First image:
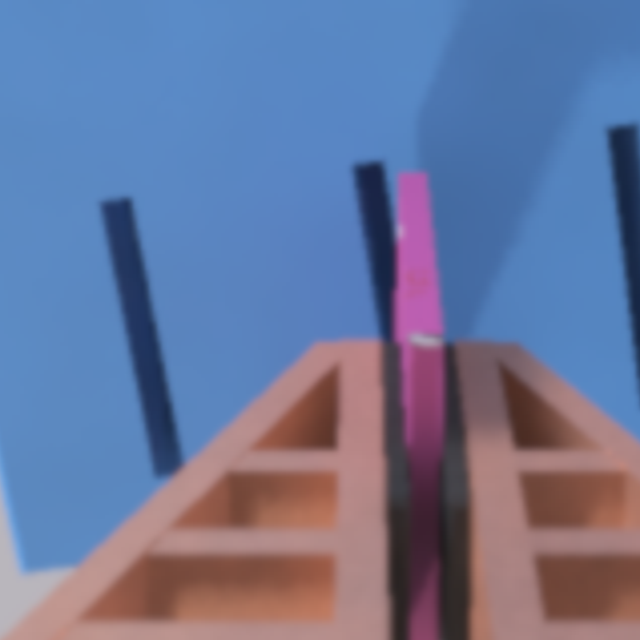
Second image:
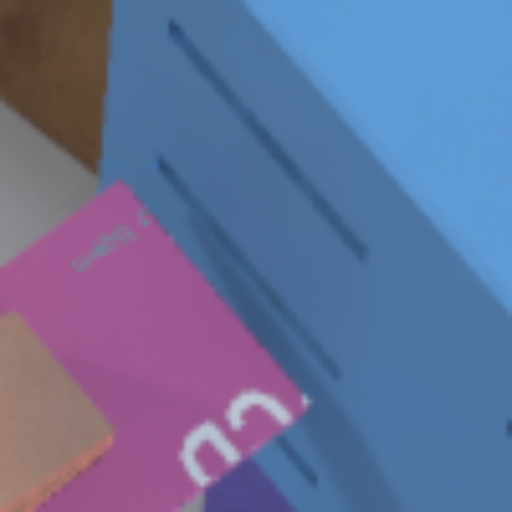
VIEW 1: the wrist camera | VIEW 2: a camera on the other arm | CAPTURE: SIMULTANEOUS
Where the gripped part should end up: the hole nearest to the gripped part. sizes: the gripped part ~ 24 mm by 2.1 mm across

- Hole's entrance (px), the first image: [390, 305]
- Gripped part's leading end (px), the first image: [410, 320]
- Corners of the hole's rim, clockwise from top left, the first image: [351, 164], [384, 159], [428, 440], [397, 444]
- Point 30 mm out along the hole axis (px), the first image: [403, 511]
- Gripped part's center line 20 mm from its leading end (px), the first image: [418, 436]
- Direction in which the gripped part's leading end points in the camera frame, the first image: [0.00, -0.22, 0.97]
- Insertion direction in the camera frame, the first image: [-0.01, -0.28, 0.96]
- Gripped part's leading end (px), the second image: [214, 294]
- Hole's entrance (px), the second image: [246, 266]
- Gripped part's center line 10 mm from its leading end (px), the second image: [120, 365]
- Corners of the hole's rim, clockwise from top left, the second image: [156, 149], [341, 370], [337, 384], [154, 165]
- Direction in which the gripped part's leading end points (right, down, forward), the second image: [0.76, -0.61, 0.24]
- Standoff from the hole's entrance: 3.1 mm
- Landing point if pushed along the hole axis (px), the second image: [244, 274]
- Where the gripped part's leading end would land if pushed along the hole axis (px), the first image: [409, 303]
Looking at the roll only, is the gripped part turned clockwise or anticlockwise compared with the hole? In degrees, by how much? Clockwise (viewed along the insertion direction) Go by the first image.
8.6° clockwise
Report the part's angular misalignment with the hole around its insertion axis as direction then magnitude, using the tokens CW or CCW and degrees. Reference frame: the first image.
CW 8.6
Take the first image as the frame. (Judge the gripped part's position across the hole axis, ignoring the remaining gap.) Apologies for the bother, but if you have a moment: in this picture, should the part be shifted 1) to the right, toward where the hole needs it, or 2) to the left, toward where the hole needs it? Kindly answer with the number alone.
2
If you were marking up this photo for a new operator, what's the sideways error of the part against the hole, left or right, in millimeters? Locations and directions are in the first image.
Right, 1.5 mm
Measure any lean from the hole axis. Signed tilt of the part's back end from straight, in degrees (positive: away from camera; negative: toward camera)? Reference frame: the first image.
-3.7°
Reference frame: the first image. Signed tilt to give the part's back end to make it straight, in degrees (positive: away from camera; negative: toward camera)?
+3.7°
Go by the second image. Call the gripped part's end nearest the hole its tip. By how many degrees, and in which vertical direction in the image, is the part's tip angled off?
3.4° up
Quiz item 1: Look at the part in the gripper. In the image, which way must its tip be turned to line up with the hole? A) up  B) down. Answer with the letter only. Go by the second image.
B
